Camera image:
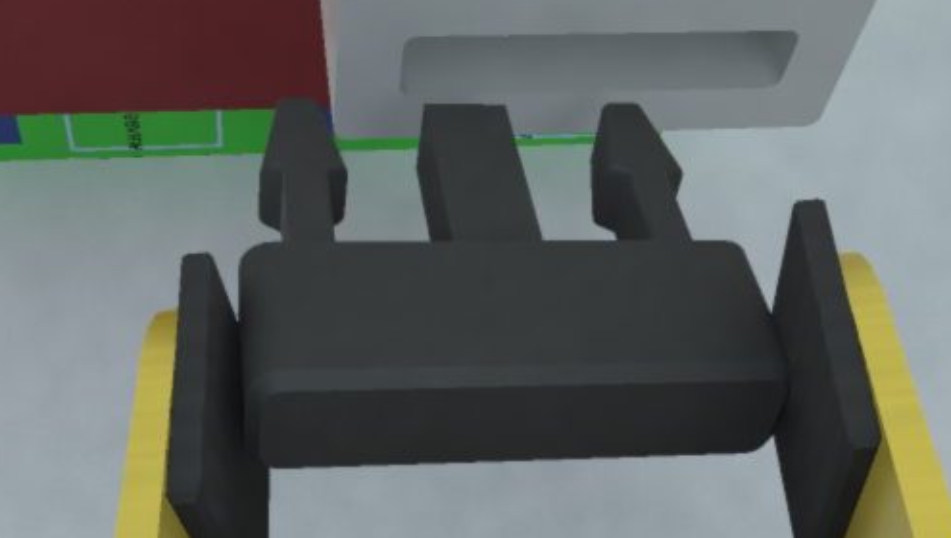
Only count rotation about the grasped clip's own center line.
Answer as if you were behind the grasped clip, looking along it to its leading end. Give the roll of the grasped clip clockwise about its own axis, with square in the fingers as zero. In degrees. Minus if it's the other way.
12
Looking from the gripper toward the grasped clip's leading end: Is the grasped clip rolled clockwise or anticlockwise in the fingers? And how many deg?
12 degrees clockwise
